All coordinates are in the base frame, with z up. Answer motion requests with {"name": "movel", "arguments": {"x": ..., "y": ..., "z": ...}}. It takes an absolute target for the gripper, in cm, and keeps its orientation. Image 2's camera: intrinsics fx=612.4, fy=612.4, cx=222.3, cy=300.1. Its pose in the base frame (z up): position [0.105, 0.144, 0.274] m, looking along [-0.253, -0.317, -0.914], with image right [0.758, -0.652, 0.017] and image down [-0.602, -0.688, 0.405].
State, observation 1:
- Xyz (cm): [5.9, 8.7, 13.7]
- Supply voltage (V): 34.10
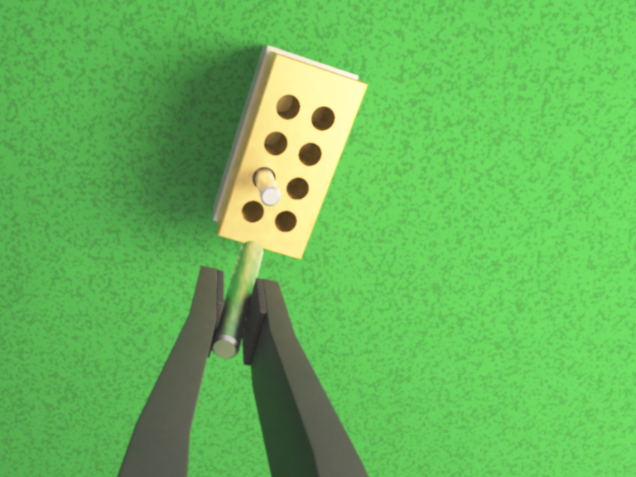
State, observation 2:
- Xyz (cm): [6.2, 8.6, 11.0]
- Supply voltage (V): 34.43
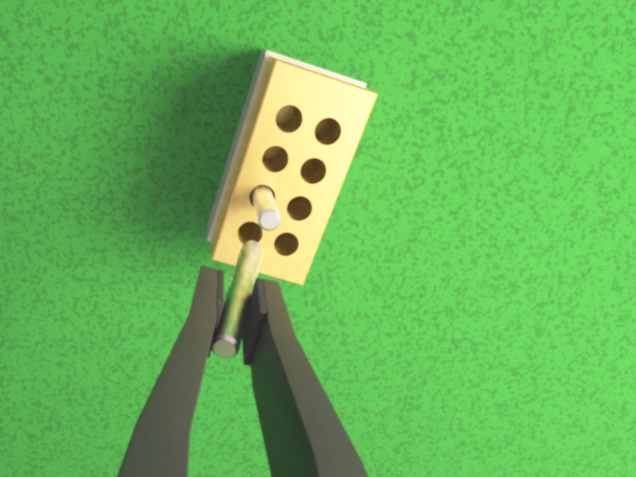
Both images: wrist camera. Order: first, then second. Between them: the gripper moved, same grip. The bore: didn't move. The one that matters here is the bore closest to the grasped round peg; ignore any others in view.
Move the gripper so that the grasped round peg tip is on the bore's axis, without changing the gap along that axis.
{"name": "movel", "arguments": {"x": 6.0, "y": 8.2, "z": 11.0}}

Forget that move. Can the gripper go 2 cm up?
{"name": "movel", "arguments": {"x": 6.2, "y": 8.6, "z": 13.0}}
